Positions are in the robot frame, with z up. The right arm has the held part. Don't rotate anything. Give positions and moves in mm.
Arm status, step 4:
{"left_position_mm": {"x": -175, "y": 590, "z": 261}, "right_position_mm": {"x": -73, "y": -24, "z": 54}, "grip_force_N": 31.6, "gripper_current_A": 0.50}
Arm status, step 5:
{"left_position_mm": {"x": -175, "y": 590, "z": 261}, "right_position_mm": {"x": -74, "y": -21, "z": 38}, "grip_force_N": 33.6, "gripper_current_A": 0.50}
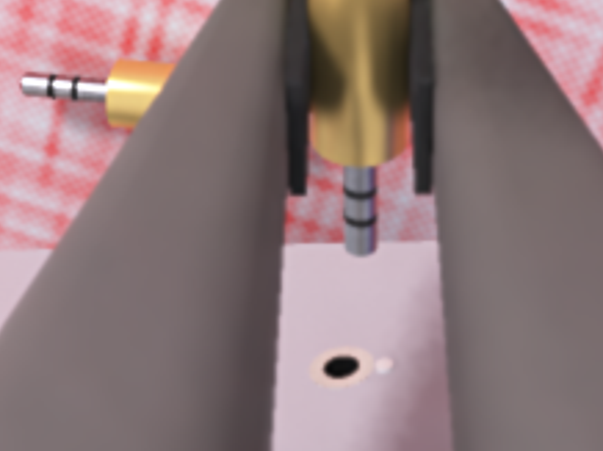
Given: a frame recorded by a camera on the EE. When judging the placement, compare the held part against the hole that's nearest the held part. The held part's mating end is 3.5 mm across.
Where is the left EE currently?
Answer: {"x": -175, "y": 590, "z": 261}
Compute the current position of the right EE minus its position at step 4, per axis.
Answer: {"x": -1, "y": 3, "z": -16}
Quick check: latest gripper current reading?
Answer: 0.50 A
